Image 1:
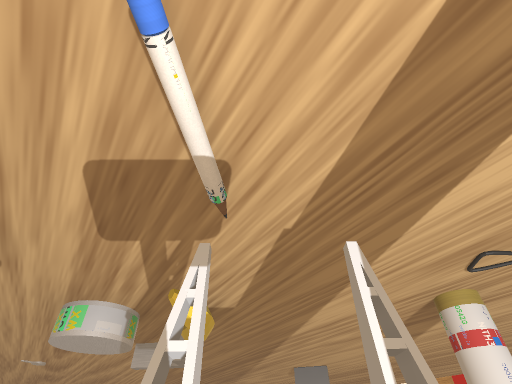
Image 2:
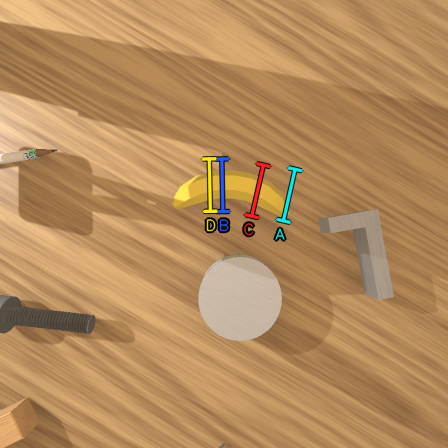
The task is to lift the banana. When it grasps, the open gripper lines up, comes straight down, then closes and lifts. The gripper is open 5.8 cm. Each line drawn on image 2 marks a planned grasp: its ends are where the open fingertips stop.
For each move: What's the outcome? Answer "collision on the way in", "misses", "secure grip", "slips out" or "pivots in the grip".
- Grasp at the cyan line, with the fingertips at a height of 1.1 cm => slips out
